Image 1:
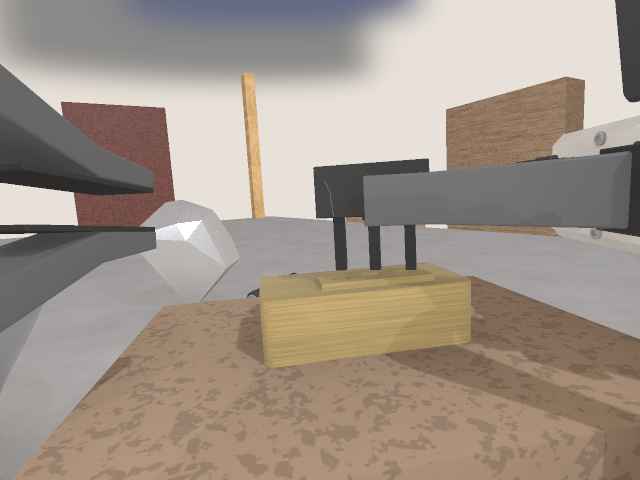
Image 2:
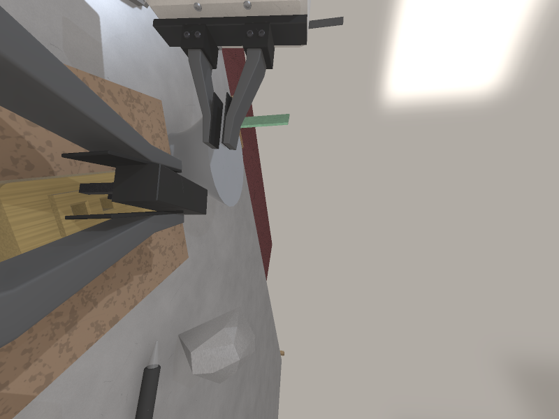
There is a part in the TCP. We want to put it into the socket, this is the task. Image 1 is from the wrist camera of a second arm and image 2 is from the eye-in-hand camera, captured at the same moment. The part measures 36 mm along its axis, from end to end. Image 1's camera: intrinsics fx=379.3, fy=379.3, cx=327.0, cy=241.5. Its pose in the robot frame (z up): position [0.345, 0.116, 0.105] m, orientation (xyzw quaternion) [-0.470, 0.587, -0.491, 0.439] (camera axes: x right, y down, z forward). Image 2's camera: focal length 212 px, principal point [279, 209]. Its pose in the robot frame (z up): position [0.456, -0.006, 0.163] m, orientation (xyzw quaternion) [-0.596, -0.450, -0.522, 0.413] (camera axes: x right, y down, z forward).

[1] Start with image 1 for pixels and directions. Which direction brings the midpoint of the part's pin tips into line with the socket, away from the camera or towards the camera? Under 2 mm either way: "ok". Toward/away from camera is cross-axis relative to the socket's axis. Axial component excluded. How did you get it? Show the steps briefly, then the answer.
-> Image 1: leading end at [375, 269], socket at [372, 274]
Image 2: leading end at [111, 195], socket at [108, 203]
Let g be the gap along the axis, d the offset away from image 1's camera, and s the offset to the right in image 1
s ≈ 1.1 mm
In image 1 it looks 1.8 mm out along the axis: 0.98 g + 0.22 d = 1.8
In image 2 it looks -3.5 mm across the axis (down is positive): 1.0 d - 0.08 s = -3.5
Solving: g = 2.6 mm, d = -3.4 mm
So: Away

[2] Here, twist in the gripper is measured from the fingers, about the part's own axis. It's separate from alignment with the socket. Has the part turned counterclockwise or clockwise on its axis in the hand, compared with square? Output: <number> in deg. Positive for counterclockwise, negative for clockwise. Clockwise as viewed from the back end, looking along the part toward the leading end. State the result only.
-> -10

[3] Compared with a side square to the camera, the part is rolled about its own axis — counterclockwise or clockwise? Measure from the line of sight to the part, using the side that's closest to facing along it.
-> Clockwise

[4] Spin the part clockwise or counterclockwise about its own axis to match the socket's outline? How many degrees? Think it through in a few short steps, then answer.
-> Across its leading end, its midline runs from [336, 269] to [416, 268]
Matched to the socket, that would run from [336, 272] to [413, 265]
So it's rolled about 23° clockwise
So: 23 degrees counterclockwise
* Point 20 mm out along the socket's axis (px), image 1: [370, 218]
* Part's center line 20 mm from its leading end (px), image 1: [373, 211]
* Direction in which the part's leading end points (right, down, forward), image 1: [0.06, 0.99, 0.12]
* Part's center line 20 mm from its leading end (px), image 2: [153, 194]
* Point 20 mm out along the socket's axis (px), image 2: [149, 202]
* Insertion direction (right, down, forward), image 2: [-0.99, 0.02, 0.11]
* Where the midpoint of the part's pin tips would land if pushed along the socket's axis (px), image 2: [106, 195]
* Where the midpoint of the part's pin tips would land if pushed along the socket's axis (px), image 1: [376, 276]

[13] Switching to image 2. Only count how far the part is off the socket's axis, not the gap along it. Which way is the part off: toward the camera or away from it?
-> Toward the camera, 0.7 mm.

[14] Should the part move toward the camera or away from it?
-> away
